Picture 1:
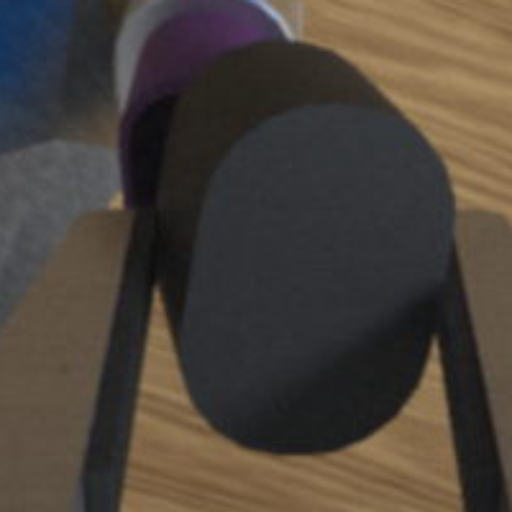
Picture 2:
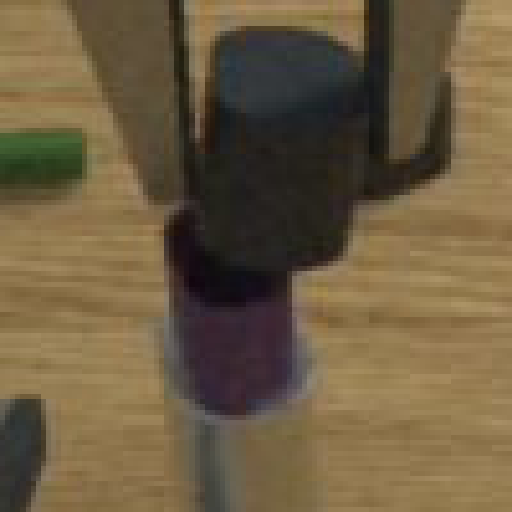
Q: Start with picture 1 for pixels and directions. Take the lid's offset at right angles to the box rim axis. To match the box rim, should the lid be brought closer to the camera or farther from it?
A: Farther
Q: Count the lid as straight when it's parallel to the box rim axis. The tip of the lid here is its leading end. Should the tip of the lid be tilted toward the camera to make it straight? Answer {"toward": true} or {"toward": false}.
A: {"toward": true}
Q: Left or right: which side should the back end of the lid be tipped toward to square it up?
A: Left
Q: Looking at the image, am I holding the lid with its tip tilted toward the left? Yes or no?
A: Yes
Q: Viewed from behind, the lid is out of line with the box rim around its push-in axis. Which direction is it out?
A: Clockwise
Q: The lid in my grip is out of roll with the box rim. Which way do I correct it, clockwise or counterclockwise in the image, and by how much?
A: Counterclockwise, by 13°.
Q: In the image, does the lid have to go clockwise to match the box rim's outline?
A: No.
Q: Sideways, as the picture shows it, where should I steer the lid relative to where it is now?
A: Further left
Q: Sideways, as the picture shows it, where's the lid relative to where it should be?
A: Too far right
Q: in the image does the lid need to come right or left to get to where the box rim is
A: left
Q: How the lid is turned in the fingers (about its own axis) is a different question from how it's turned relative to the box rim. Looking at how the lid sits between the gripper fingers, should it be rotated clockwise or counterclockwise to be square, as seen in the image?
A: Counterclockwise
